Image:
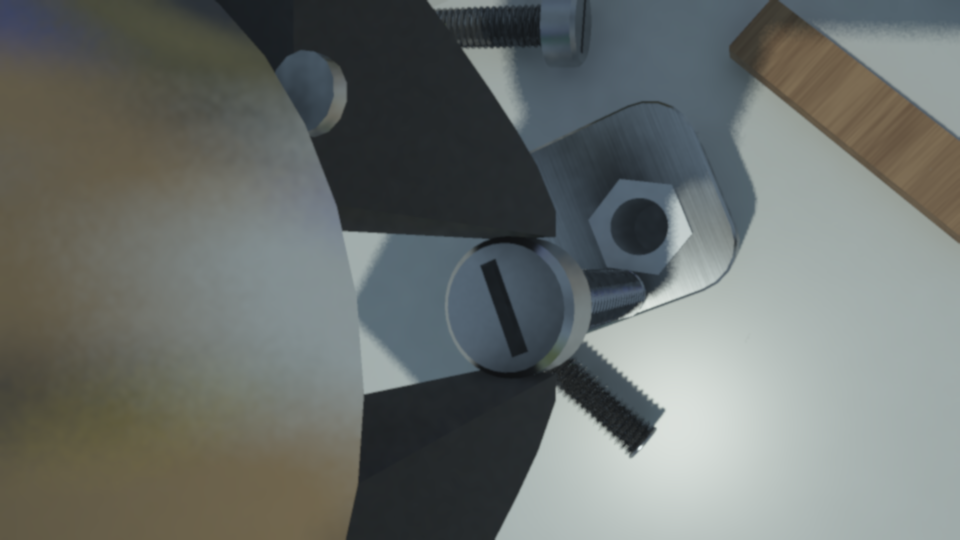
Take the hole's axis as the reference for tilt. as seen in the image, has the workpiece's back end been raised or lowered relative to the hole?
it's been raised.
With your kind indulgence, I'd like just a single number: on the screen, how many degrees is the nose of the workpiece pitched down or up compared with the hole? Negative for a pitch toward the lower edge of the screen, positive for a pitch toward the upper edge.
-2°
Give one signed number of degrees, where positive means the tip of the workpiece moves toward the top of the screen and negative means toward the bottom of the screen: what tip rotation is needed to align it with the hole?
2
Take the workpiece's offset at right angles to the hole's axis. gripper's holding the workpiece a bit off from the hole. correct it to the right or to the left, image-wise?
to the right
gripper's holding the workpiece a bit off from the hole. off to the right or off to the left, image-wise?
to the left
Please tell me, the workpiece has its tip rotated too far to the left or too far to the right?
Too far to the right.
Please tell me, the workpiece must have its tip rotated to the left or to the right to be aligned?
To the left.
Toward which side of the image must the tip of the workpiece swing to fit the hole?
Left
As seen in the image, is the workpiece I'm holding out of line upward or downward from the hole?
downward
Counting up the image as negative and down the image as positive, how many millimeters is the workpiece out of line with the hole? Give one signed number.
+16 mm
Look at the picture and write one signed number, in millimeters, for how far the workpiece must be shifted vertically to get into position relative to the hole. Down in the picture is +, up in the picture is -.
-16 mm
